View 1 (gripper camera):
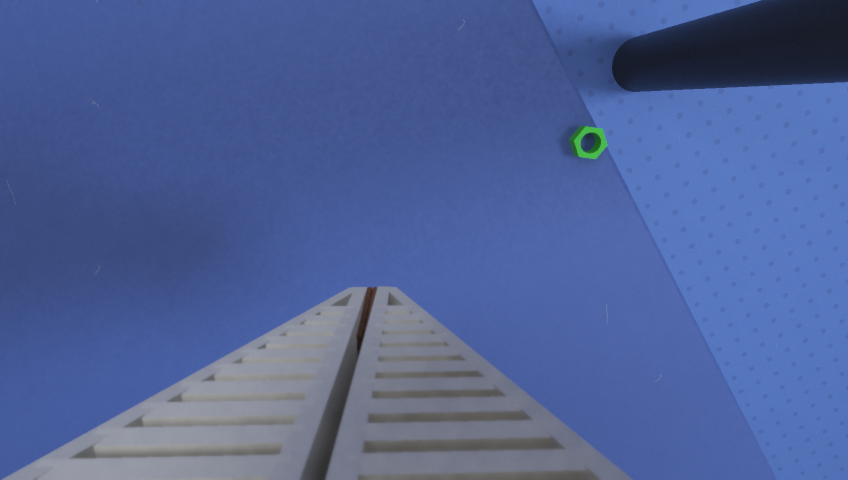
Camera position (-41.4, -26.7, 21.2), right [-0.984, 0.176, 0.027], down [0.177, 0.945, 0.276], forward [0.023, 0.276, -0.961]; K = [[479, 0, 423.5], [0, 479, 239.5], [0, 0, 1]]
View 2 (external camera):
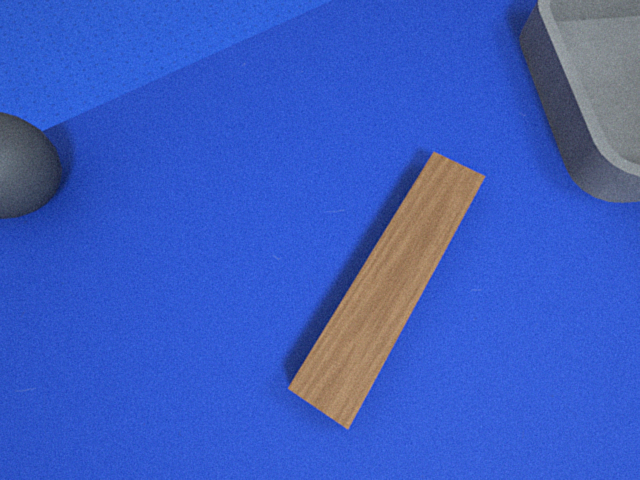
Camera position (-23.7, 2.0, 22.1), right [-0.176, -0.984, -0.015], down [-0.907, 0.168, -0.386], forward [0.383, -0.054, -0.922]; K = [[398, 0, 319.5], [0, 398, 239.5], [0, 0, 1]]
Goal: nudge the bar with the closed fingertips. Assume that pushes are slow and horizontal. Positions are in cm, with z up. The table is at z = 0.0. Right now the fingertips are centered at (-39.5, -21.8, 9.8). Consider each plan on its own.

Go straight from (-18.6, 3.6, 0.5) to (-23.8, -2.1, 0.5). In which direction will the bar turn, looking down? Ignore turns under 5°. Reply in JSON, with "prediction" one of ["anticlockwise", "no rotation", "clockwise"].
{"prediction": "anticlockwise"}

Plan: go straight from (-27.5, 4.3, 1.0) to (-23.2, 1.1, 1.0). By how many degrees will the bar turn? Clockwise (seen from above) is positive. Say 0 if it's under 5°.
0

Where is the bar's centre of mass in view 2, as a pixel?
(394, 276)
